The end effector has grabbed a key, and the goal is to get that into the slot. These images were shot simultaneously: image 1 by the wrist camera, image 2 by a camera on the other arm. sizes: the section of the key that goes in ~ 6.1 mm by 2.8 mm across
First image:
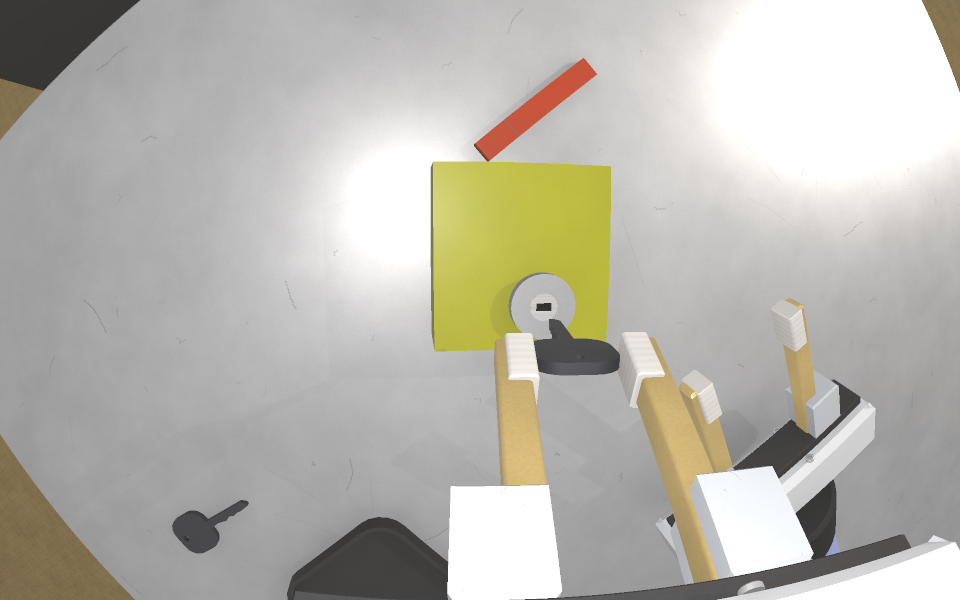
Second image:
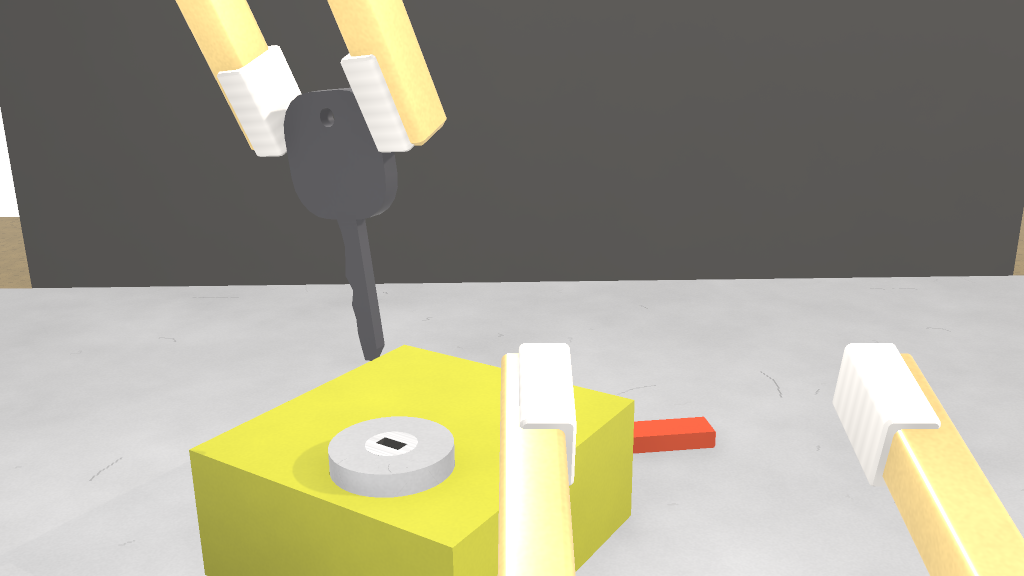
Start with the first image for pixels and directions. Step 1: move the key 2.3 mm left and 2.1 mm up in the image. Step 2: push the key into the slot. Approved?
No. That move goes the wrong way. Swing the key's tail end 6 deg right, pivoting on its leading end. Shift the key 2.3 mm right and 2.1 mm up in the image. Then push it straight in.
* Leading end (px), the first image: (551,322)
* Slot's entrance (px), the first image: (543,307)
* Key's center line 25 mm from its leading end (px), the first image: (561,338)
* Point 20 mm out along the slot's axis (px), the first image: (556,316)
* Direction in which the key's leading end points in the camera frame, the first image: [0.00, -0.19, 0.98]
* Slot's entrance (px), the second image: (391,443)
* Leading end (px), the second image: (372,358)
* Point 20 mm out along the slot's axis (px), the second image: (387,363)
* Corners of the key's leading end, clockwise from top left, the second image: (365,360), (373,356), (379,356), (371,360)
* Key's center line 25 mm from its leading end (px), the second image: (354,249)
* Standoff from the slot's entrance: 21.4 mm
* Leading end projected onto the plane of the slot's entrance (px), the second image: (377,444)
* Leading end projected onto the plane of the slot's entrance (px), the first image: (538,312)
